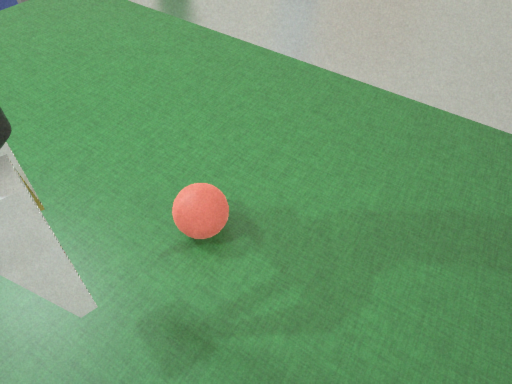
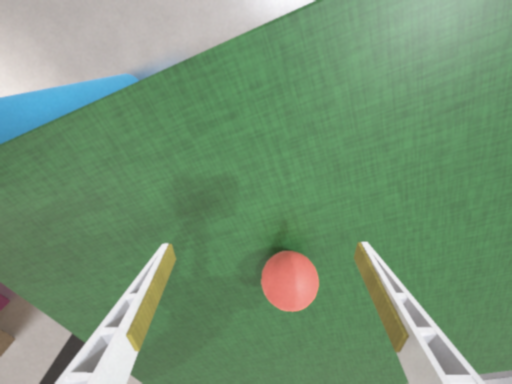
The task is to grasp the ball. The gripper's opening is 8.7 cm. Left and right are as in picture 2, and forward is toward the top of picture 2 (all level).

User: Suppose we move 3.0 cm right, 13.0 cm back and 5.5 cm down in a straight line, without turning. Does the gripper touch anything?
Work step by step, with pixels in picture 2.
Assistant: Path of the gripper's tip: [263, 250] to [292, 307]
Height above the table: 10.7 cm to 5.2 cm
Nothing is in the way.
Answer: No.
